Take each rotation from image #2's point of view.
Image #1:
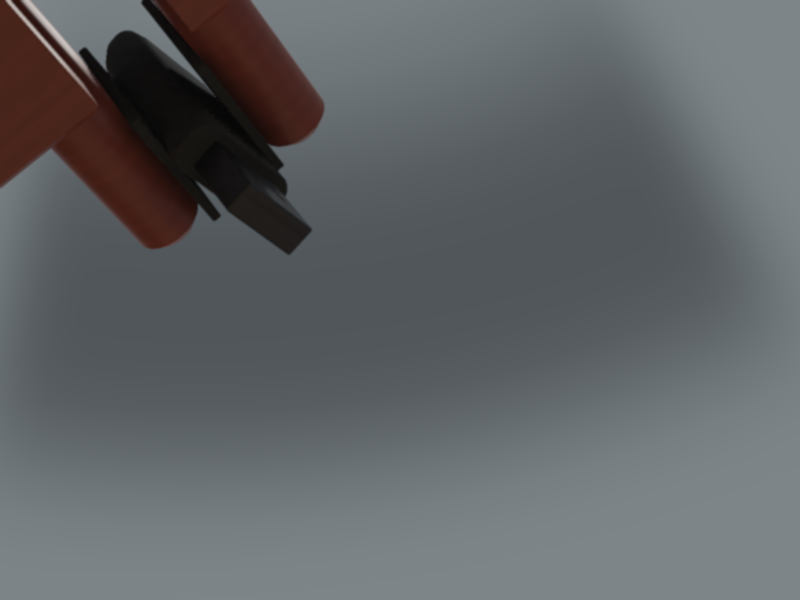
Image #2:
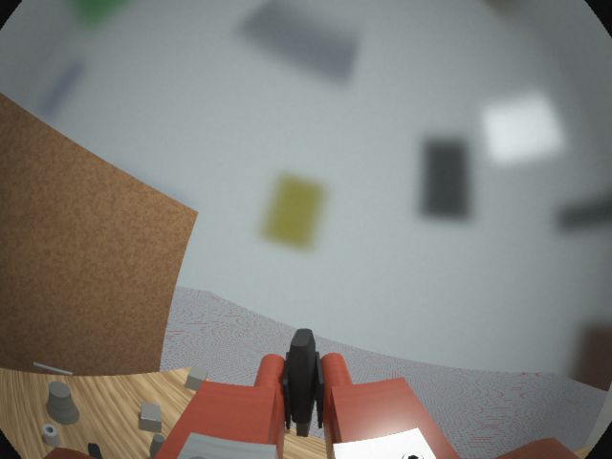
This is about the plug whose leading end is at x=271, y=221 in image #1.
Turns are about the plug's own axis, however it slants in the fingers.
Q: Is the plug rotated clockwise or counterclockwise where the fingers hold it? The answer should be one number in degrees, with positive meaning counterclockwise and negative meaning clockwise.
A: -11
